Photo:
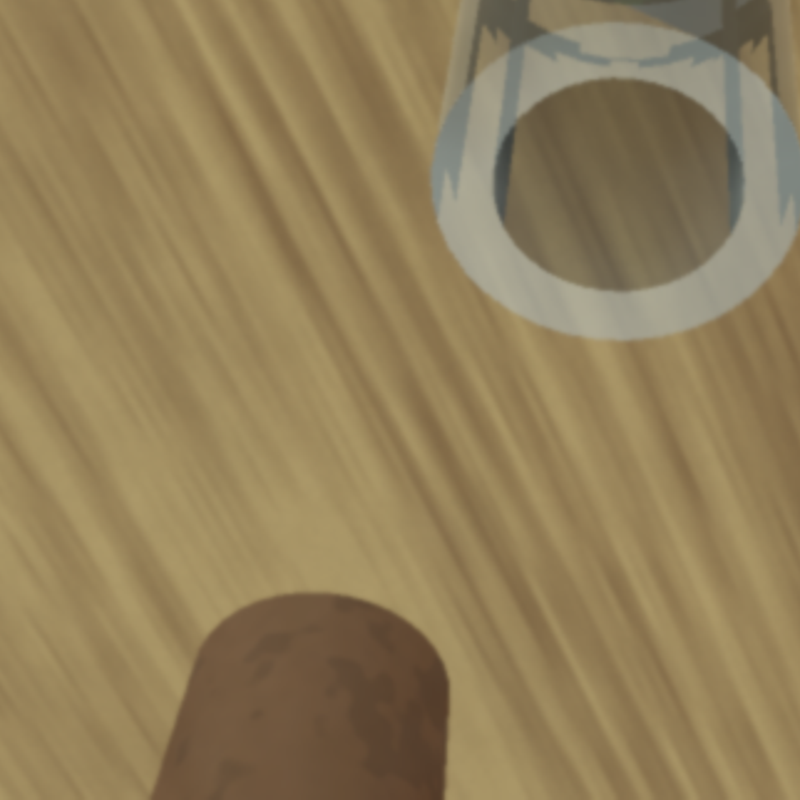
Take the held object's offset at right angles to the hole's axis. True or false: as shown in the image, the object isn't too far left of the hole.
False

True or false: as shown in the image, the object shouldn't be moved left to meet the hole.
True

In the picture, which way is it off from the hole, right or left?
left

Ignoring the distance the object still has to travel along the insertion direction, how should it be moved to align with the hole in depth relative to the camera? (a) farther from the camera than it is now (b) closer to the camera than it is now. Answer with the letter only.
b

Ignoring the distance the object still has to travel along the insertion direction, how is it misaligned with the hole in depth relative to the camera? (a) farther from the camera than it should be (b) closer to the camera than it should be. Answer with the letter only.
a

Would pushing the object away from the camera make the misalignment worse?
Yes
